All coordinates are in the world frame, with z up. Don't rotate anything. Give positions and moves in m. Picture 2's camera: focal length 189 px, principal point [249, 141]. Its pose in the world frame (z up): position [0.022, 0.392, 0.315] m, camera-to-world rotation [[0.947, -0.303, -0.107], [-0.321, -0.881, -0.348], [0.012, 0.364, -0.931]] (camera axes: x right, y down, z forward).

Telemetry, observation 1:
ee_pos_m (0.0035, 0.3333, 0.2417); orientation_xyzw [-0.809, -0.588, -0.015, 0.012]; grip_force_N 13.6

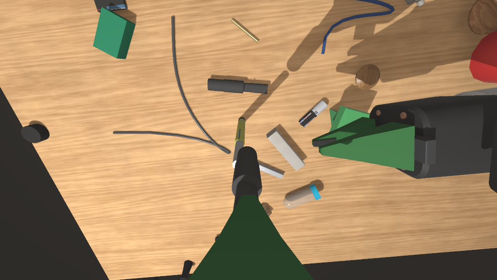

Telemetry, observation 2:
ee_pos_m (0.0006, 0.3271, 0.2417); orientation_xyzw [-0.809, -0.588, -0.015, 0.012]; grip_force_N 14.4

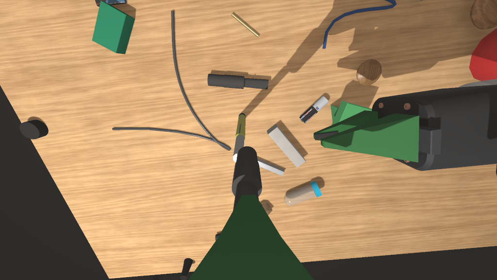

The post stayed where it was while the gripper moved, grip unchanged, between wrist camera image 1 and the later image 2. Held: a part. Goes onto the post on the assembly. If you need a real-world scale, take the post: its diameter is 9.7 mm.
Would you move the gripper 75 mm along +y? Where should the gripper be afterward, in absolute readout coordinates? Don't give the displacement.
(0.0006, 0.4021, 0.2417)
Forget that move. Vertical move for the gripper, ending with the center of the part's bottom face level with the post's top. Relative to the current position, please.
(0.0000, 0.0000, -0.0020)
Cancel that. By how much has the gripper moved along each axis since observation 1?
(-0.0029, -0.0062, 0.0000)
